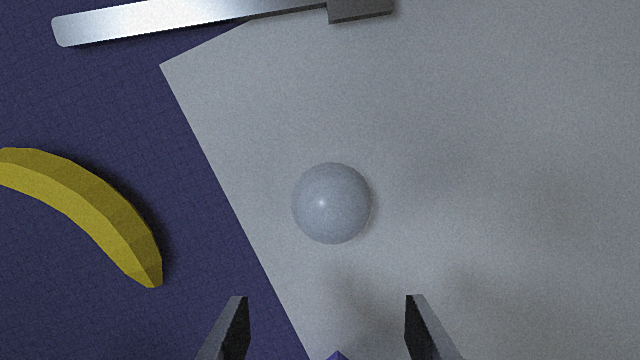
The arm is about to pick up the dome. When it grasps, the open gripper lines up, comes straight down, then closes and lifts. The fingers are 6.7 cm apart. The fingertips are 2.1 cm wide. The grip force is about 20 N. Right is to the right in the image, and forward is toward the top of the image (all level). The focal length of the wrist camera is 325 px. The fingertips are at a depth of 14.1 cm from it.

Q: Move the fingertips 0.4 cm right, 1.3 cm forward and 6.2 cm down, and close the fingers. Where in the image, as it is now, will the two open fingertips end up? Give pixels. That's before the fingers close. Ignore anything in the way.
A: [277, 235] and [387, 234]

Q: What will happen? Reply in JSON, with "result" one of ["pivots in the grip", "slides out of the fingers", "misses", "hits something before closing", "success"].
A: {"result": "slides out of the fingers"}
